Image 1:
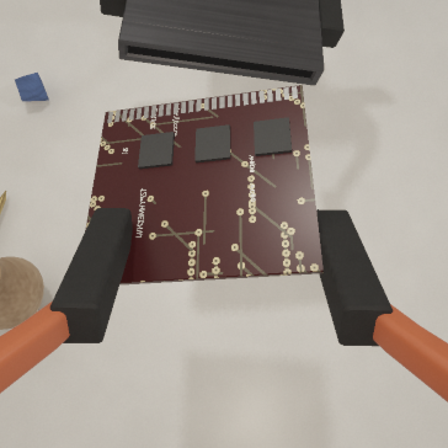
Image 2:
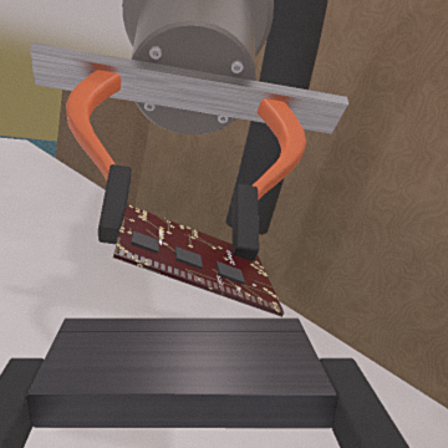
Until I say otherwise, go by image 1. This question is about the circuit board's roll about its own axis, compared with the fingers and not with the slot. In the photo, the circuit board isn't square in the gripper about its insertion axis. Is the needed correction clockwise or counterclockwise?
Clockwise
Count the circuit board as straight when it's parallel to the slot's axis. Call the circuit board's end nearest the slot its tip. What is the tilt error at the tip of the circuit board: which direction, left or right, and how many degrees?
Left, 2°
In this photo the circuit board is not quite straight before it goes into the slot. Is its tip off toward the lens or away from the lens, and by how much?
Away from the lens, 3°
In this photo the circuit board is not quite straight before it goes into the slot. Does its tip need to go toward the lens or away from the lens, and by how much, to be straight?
Toward the lens, 3°
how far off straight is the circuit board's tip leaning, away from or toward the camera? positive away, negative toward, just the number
+3°
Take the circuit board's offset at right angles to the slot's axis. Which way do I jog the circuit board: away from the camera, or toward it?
away
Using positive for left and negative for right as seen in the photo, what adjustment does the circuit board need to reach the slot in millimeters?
-5.2 mm
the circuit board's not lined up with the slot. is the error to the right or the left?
to the left
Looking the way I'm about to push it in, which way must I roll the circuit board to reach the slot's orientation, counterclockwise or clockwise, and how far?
Clockwise, 22°.
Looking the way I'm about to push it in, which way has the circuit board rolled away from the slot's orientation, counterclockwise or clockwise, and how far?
Counterclockwise, 22°.
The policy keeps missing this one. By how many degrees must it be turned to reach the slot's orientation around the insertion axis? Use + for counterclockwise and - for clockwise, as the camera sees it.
-22°
